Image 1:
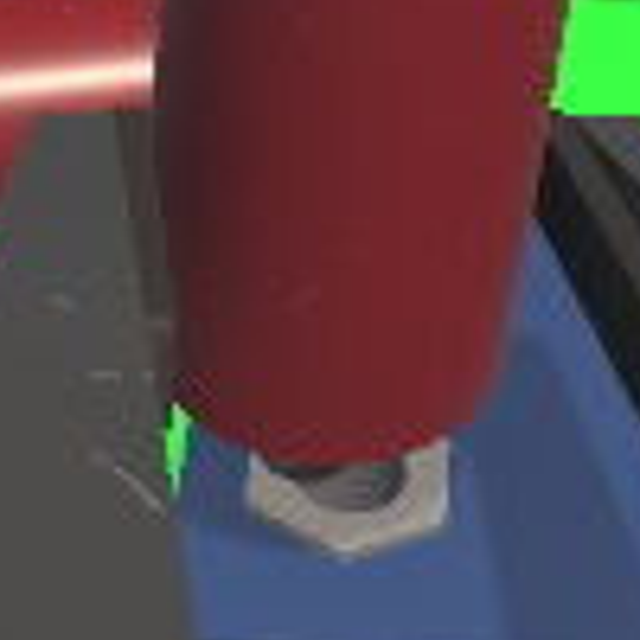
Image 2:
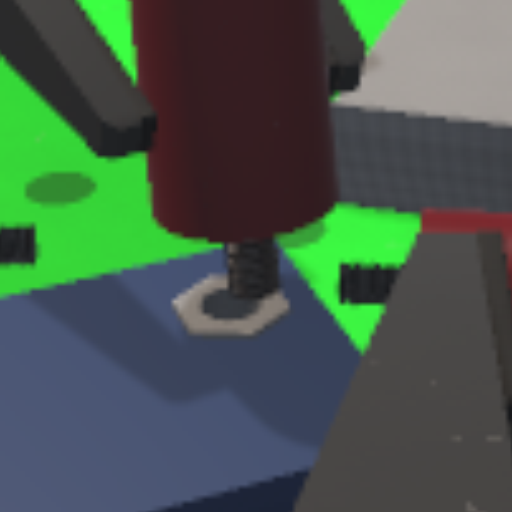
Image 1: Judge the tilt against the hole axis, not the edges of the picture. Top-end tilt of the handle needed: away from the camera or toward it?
The top end needs tilting 5.5° away from the camera.

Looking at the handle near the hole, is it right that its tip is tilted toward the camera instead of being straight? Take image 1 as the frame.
No

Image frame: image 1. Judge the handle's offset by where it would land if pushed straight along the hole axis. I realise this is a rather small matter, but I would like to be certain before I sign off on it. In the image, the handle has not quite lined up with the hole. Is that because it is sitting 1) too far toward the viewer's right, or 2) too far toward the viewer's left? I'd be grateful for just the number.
2
